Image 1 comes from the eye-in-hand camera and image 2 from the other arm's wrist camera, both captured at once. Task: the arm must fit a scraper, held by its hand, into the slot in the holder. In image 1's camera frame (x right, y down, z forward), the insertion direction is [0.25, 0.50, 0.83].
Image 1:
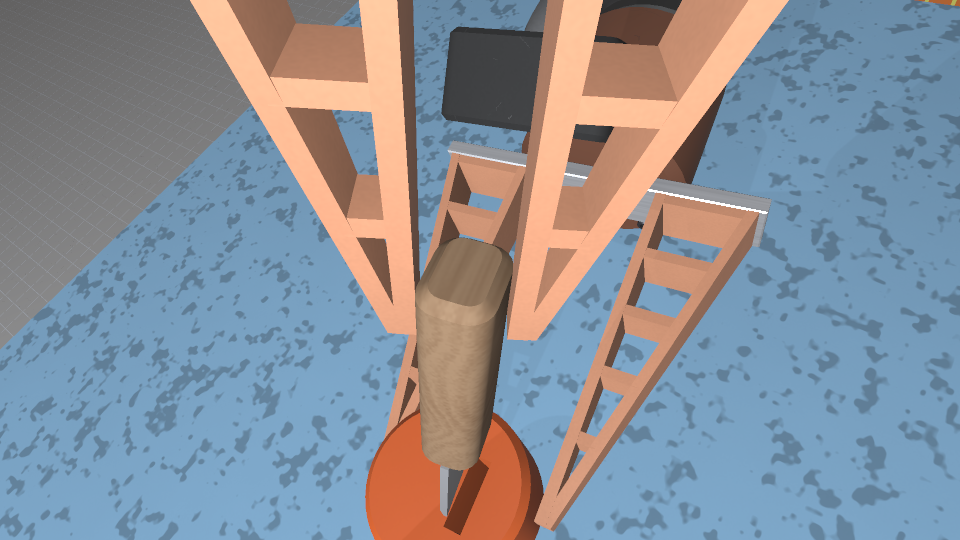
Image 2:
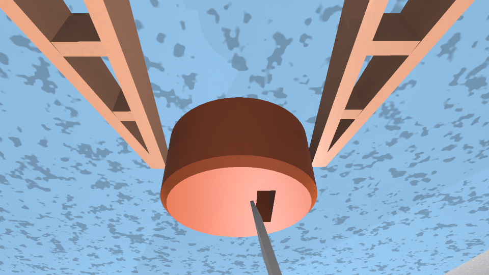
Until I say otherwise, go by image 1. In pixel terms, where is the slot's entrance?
(467, 493)
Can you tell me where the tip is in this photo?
(454, 491)
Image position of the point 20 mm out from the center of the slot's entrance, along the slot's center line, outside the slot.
(445, 478)
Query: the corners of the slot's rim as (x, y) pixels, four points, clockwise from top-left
(474, 455), (491, 462), (460, 535), (443, 526)
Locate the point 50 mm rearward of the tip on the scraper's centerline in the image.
(459, 397)
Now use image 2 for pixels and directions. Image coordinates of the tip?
(255, 216)
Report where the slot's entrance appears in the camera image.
(264, 207)
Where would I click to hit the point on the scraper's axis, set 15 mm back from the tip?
(269, 258)
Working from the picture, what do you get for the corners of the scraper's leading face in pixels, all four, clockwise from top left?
(249, 201), (253, 200), (259, 230), (256, 231)
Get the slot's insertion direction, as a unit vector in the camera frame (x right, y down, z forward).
[-0.02, -0.76, 0.65]
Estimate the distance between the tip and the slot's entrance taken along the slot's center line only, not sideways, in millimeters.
2.3 mm
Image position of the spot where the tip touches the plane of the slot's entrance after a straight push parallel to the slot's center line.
(254, 209)
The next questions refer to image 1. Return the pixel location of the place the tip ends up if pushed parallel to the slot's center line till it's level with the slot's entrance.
(456, 493)
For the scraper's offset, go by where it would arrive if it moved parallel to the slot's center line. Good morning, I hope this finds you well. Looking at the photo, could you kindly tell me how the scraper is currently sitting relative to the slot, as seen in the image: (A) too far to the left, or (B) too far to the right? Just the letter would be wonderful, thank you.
A
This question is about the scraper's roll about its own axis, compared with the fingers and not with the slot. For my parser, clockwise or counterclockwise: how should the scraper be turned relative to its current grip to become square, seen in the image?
counterclockwise
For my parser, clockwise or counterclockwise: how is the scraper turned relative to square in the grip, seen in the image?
clockwise
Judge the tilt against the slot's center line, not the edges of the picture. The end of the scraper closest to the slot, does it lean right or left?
It leans left.
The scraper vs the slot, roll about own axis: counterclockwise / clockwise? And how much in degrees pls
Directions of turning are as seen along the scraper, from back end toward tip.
counterclockwise, 8°
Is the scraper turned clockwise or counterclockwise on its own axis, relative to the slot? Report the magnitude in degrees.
counterclockwise, 8°
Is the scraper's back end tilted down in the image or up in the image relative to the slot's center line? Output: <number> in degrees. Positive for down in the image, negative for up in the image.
-10
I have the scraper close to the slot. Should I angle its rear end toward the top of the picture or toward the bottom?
Bottom
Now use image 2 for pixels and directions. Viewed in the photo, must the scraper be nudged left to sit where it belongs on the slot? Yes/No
No
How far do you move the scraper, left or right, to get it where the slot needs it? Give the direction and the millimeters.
3.0 mm right
